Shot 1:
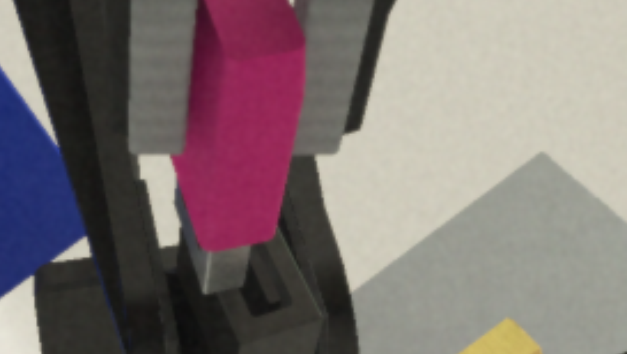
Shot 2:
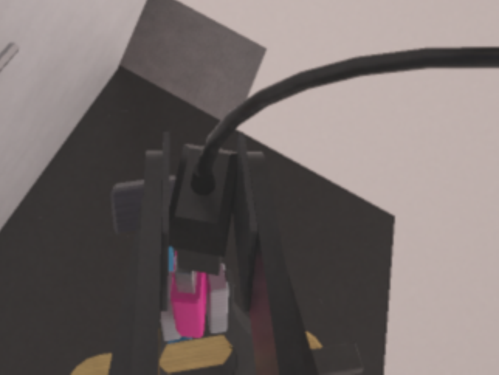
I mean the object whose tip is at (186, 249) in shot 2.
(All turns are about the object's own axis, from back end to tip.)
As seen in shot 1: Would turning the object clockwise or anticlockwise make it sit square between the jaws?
clockwise

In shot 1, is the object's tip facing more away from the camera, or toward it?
away
